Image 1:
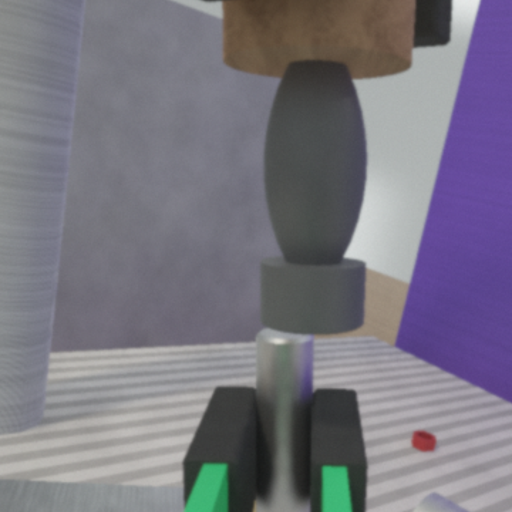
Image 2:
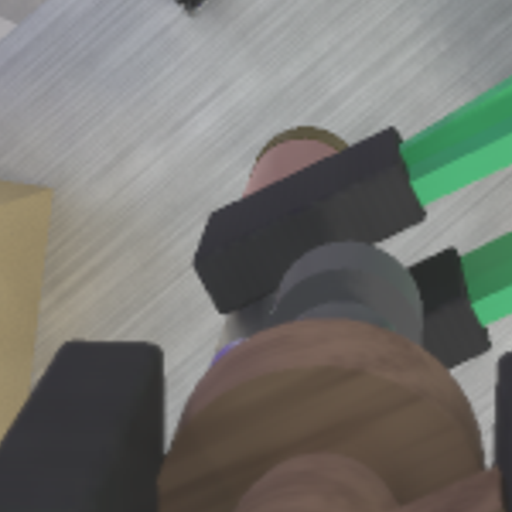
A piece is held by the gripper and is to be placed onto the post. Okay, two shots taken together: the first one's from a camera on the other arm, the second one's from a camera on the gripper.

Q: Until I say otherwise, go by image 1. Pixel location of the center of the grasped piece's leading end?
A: (312, 322)
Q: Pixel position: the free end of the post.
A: (285, 332)
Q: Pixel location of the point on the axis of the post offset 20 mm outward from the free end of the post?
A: (286, 212)
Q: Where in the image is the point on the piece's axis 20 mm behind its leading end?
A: (315, 180)
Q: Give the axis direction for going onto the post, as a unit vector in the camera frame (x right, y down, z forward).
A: [-0.02, 0.98, 0.22]
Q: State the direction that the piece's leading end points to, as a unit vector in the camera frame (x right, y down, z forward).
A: [-0.02, 0.98, 0.22]
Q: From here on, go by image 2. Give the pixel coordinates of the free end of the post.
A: (251, 382)
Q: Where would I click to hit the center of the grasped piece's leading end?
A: (348, 310)
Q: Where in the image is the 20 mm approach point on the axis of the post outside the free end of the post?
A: (228, 467)
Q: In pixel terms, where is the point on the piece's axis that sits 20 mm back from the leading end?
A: (338, 388)
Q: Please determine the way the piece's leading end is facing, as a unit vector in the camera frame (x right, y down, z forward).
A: [-0.01, -0.26, 0.97]
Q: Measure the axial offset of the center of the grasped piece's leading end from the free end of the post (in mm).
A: 5.2
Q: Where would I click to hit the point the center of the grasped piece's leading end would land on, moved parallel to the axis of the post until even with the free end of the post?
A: (350, 292)
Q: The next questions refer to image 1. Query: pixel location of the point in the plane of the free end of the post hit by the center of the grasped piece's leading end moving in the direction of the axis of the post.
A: (311, 357)
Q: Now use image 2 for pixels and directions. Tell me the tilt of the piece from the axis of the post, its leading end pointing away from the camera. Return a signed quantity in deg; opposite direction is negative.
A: 0
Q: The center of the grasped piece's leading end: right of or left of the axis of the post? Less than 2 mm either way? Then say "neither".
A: right
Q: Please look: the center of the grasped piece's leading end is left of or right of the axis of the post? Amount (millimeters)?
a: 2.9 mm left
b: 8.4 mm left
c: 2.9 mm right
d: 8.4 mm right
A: d
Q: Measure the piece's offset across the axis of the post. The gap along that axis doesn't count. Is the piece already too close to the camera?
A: Yes
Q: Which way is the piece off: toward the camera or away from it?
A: Toward the camera, 12.3 mm.
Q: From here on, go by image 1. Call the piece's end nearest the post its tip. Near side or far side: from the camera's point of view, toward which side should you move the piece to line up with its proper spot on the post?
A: Far side
